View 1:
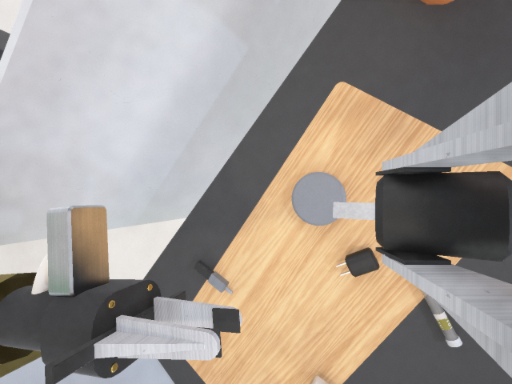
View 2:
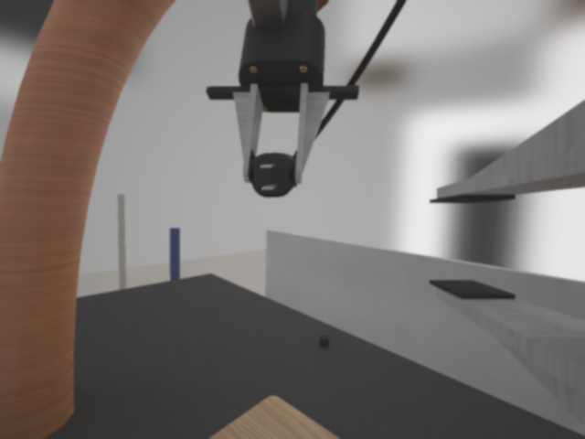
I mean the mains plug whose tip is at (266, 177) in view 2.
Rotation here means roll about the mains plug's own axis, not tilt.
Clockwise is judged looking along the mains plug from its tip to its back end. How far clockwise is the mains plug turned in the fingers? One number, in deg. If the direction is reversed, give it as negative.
-4
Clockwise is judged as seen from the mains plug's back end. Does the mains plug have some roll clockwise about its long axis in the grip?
yes
